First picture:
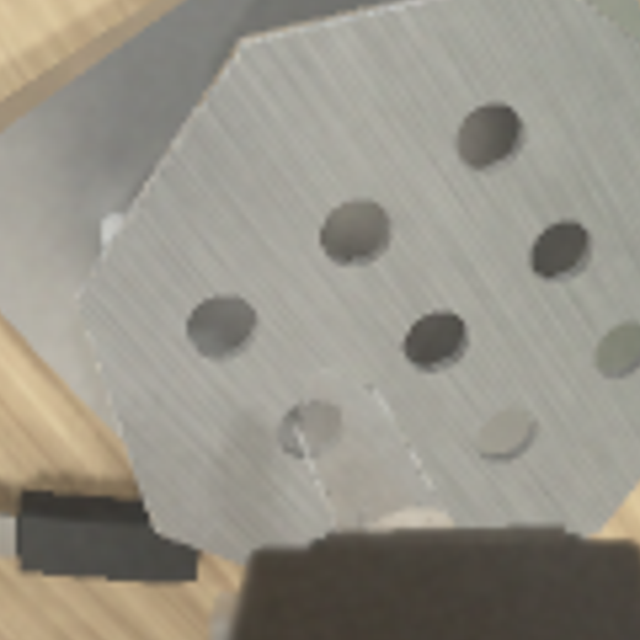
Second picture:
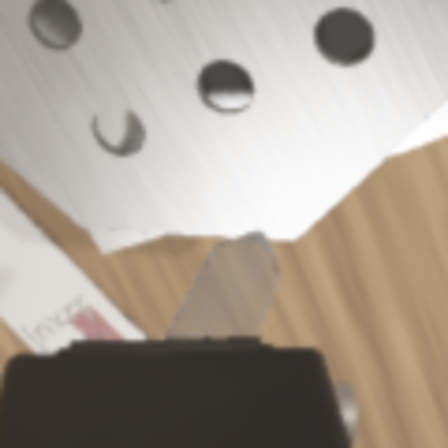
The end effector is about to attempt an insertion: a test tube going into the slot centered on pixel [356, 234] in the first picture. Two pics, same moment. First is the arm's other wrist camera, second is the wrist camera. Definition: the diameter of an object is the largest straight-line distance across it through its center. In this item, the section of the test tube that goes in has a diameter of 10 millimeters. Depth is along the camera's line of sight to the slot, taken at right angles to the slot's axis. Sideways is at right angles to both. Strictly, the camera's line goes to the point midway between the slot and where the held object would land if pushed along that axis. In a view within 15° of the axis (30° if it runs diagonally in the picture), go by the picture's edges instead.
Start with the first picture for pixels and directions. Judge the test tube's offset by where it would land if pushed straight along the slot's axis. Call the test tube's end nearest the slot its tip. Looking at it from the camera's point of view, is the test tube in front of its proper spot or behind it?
front
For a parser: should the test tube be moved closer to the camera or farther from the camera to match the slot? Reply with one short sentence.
It should be moved farther from the camera.
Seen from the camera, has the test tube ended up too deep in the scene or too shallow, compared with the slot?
Too shallow
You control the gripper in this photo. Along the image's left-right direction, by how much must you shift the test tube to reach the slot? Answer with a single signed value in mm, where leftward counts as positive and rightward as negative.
-13 mm
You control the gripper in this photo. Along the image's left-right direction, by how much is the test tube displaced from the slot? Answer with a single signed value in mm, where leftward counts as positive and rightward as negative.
+13 mm
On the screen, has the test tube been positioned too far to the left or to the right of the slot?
It has been positioned too far to the left.
